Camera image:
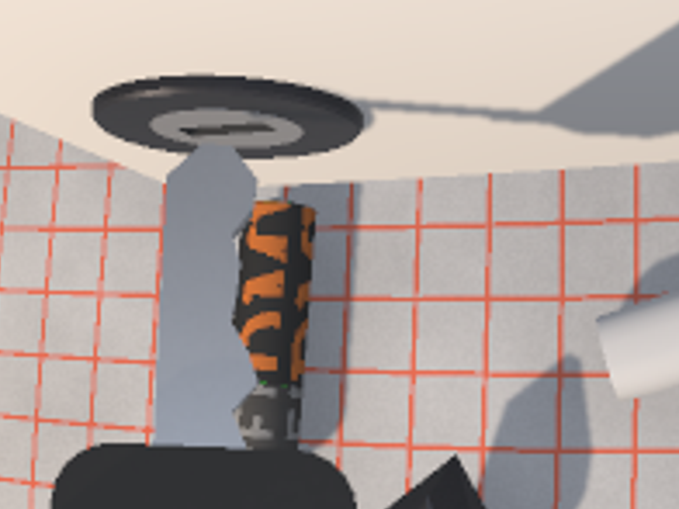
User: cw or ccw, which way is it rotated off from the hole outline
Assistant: cw

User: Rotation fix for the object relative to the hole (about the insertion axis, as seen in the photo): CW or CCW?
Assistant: CCW

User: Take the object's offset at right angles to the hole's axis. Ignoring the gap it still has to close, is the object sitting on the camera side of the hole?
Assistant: Yes

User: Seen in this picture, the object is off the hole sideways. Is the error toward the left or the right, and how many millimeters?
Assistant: Toward the left, 0.8 mm

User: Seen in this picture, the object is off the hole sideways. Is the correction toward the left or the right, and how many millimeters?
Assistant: Toward the right, 0.8 mm

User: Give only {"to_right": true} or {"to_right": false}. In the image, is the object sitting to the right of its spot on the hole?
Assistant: {"to_right": false}

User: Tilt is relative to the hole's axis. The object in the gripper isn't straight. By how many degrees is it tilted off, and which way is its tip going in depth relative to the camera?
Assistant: 8.5°, tip away from the camera
